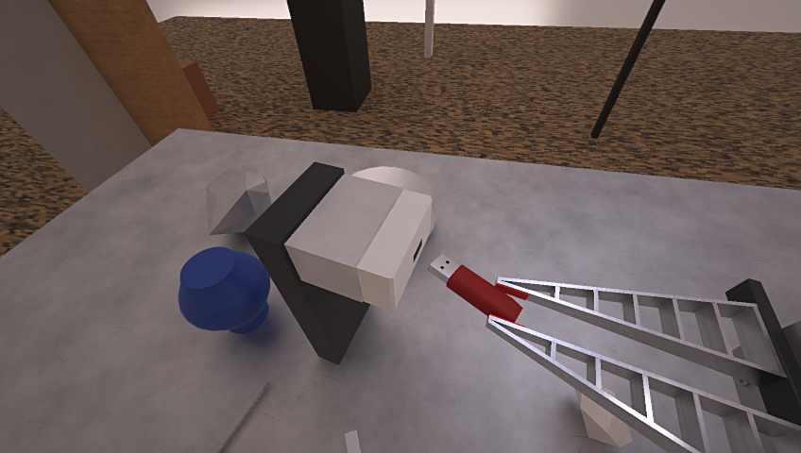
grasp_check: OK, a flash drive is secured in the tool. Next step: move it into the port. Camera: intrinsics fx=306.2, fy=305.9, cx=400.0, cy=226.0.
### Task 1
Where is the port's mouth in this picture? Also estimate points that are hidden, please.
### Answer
(417, 250)

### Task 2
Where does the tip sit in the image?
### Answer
(434, 261)

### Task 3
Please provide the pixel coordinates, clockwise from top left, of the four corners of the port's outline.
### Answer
(421, 238), (421, 244), (413, 262), (413, 256)

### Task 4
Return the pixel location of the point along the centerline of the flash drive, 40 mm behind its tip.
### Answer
(503, 309)

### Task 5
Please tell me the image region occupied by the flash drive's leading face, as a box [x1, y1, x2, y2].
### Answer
[427, 252, 441, 270]

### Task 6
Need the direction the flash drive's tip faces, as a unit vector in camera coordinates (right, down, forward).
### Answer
[-0.77, -0.52, 0.37]

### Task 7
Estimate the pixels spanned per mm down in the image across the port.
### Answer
1.9

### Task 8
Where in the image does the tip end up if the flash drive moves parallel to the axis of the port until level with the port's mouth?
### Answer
(417, 256)

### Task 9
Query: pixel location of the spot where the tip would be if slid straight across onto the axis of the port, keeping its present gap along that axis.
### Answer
(435, 255)

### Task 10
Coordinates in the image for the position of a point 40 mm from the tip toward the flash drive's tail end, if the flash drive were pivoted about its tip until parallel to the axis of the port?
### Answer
(514, 285)

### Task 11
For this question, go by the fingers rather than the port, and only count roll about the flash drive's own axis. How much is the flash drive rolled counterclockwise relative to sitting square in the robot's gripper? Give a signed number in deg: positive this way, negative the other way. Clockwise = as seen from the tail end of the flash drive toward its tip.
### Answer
-10

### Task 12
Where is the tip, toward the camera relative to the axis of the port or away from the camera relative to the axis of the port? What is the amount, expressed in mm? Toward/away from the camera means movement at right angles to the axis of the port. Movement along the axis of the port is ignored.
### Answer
Can't tell exactly from this view: probably between 2.0 mm toward and 9.0 mm away. A closer look or another angle would help.

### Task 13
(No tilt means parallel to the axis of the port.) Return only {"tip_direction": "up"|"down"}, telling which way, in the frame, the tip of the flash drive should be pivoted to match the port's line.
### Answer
{"tip_direction": "down"}

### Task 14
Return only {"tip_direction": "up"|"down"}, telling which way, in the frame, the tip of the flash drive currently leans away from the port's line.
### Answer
{"tip_direction": "up"}
